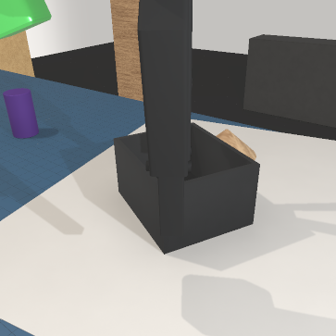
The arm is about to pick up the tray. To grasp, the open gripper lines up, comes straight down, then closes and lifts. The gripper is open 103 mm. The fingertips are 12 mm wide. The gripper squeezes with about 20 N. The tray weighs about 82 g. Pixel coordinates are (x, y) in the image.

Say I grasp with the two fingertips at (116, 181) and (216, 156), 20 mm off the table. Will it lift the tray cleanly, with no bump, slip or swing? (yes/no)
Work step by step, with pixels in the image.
Way in: clear.
The fingers overlap it by 34 mm from their tips.
Width at the pads: 79 mm
Once gripped, the pads press on it head-on.
Weight: about 82 g
Center of mass: (180, 185), 35 mm horizontally from the middle of where it's gripped
The pads can hold that.
Answer: yes
